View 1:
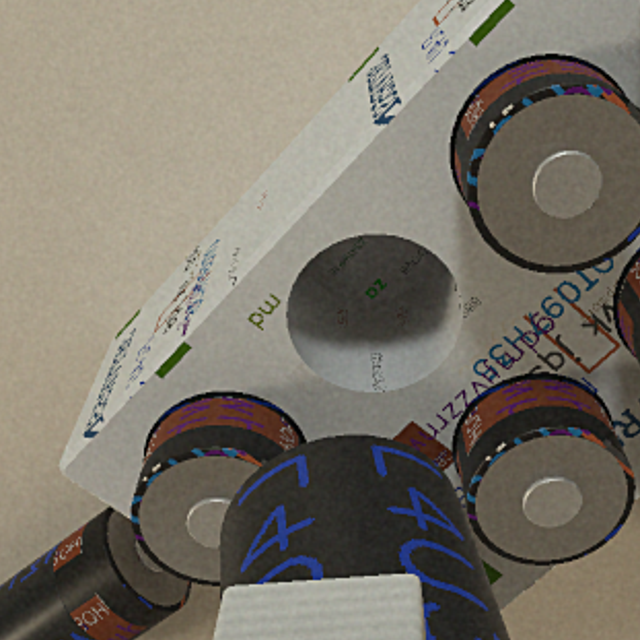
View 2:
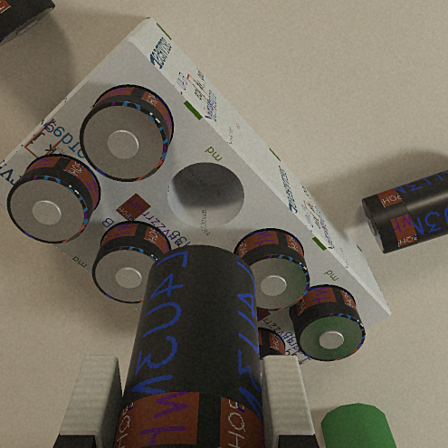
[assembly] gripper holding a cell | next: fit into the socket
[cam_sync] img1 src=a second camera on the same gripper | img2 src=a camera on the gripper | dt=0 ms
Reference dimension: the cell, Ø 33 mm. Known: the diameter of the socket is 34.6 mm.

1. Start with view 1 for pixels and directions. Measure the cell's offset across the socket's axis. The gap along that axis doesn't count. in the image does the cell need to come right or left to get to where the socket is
right
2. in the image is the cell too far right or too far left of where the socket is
too far left
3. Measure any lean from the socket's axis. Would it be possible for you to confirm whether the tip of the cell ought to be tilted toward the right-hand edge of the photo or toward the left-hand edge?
It ought to be tilted toward the right-hand edge.
